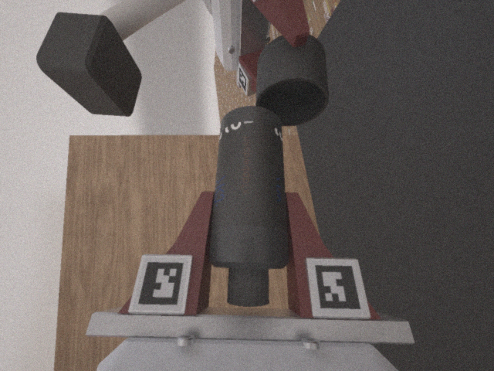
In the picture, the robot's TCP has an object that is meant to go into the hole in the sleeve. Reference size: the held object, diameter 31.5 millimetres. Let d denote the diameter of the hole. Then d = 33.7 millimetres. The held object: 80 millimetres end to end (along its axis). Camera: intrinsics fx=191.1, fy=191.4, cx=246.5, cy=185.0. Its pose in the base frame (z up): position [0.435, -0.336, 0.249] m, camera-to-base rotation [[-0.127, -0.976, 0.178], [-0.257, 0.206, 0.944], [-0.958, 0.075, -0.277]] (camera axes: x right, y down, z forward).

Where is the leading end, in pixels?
(251, 125)

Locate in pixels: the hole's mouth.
(290, 106)

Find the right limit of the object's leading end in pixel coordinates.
(277, 124)

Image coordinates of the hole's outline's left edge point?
(258, 107)

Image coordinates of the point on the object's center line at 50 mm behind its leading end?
(249, 221)

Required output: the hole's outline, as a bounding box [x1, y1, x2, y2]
[258, 80, 325, 125]

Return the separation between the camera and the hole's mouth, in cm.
11.1 cm

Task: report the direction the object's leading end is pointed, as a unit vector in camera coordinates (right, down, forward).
[0.02, -0.93, 0.35]

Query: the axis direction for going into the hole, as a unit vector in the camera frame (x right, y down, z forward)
[0.05, -0.96, 0.28]

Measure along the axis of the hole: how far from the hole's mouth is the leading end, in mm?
11 mm

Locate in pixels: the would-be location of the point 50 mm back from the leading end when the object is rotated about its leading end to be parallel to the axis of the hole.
(246, 222)

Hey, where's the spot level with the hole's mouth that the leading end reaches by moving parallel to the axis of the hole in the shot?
(251, 107)

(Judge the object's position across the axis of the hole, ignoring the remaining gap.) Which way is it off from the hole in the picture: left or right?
Left

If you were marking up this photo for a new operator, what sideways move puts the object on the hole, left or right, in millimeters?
Right, 21 mm

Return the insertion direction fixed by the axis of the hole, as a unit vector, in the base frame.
[0.98, 0.05, -0.20]

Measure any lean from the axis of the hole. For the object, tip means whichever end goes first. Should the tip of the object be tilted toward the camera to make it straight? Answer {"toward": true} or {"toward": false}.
{"toward": true}

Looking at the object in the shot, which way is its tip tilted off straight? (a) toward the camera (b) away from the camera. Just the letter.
b

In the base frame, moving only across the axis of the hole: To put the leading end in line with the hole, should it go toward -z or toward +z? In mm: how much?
-z, 19 mm

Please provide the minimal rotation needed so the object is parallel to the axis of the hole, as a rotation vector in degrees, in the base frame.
[-1, 0, -5]

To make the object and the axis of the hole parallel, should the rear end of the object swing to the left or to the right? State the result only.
left

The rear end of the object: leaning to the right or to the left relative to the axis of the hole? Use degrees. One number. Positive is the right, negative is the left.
2
